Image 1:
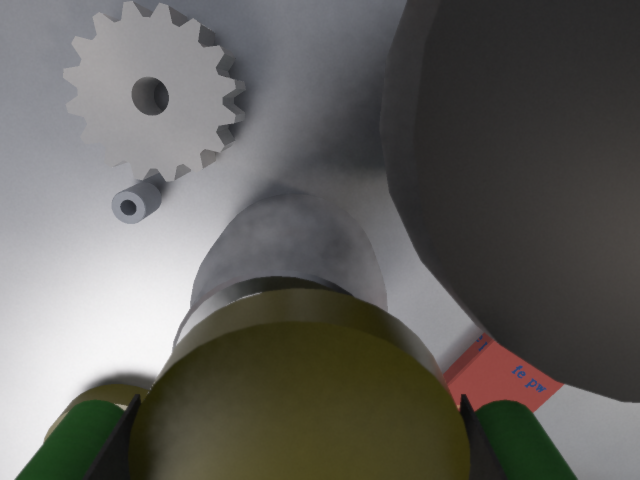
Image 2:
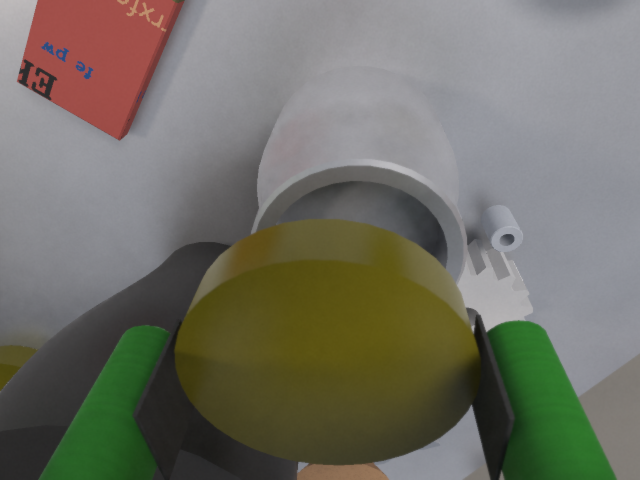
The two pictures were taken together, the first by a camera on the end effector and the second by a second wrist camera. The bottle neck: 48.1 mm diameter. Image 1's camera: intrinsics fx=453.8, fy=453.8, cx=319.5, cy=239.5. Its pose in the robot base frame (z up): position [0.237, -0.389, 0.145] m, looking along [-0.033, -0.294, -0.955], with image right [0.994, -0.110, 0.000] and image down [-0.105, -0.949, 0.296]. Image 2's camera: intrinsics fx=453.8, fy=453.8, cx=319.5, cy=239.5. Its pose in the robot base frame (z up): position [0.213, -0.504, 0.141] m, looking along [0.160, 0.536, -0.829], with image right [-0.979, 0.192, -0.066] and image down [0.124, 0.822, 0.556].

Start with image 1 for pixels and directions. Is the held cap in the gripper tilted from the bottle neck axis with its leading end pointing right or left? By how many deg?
0°
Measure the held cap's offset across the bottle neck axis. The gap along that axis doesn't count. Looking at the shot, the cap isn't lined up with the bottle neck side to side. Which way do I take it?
Left
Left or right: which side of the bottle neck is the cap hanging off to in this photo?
right
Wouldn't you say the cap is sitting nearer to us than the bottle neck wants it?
Yes
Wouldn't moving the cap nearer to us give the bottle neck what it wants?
No
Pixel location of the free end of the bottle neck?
[280, 374]
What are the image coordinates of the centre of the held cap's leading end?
[302, 423]
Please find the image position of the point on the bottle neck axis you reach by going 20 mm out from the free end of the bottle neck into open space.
[270, 441]
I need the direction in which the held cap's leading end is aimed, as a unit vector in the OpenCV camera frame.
[0.00, -0.30, 0.96]
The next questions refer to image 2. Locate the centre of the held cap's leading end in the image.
[328, 333]
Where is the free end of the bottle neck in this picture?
[356, 261]
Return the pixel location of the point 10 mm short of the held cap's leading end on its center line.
[325, 375]
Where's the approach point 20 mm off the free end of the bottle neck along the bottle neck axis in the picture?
[356, 325]
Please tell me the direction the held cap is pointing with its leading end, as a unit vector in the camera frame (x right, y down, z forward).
[0.07, -0.56, 0.83]
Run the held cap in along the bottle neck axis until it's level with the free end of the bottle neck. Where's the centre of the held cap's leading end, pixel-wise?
[332, 272]
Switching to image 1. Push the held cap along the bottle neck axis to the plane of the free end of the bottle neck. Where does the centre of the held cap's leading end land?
[305, 363]
